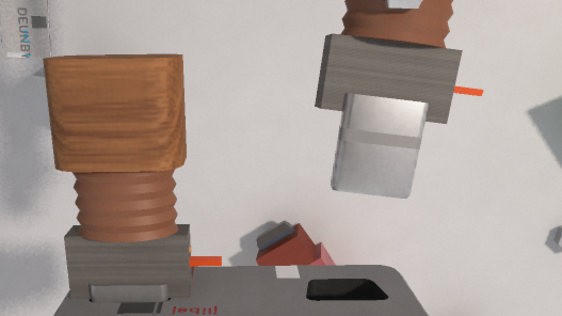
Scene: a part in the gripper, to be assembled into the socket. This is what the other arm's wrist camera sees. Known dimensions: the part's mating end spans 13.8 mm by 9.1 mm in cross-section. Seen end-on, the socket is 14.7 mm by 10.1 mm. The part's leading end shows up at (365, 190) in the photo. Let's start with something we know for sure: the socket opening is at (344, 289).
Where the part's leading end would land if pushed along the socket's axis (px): (359, 285)

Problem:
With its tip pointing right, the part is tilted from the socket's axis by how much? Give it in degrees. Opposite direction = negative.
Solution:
-6.7

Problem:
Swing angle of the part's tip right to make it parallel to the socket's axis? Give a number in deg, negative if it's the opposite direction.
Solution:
6.7

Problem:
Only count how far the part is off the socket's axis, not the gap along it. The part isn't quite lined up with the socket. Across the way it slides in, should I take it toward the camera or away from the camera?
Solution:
toward

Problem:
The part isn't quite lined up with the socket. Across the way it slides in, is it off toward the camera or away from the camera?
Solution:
away
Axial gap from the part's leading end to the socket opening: 18.2 mm

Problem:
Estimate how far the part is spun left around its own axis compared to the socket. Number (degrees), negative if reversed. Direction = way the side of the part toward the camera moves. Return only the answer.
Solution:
-1.4
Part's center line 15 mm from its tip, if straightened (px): (370, 103)

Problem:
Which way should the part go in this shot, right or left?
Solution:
It should go left.

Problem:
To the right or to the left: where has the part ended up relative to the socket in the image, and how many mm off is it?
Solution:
To the right, 2.8 mm

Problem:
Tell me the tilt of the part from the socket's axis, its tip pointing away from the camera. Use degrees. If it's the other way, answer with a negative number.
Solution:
-5.1

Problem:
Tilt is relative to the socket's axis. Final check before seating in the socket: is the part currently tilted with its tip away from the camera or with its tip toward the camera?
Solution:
It is tilted with its tip 5.1° toward the camera.
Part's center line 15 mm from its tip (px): (381, 103)
